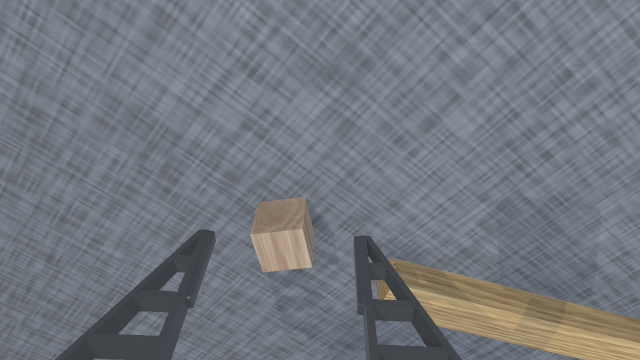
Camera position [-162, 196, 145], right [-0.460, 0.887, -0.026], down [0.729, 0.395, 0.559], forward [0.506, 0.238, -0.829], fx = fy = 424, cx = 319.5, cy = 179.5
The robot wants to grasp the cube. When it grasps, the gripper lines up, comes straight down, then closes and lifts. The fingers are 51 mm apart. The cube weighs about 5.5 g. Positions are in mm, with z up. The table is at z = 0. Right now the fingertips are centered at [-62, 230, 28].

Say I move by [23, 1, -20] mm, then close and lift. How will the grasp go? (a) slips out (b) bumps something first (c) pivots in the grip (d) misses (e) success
e

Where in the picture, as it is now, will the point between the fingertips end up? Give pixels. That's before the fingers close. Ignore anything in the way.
[268, 242]

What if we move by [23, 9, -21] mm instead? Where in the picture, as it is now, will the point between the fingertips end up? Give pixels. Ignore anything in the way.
[285, 246]
